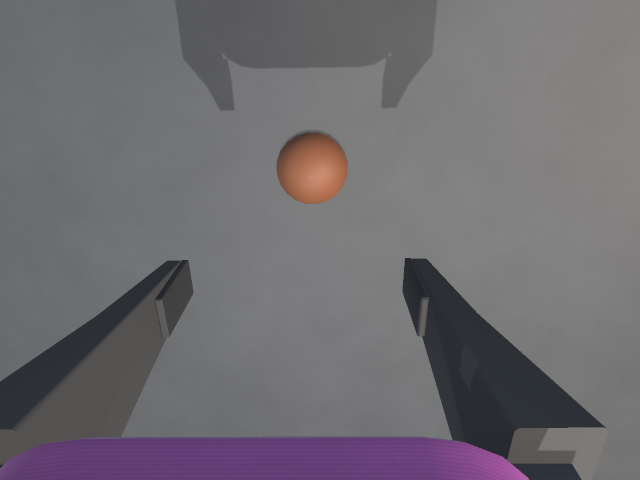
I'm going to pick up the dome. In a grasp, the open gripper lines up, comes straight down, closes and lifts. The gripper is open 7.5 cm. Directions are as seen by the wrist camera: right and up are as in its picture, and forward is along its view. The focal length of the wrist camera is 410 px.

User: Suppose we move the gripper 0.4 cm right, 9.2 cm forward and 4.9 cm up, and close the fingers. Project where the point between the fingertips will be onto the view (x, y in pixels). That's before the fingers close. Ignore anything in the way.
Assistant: (312, 177)

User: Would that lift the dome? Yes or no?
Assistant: No
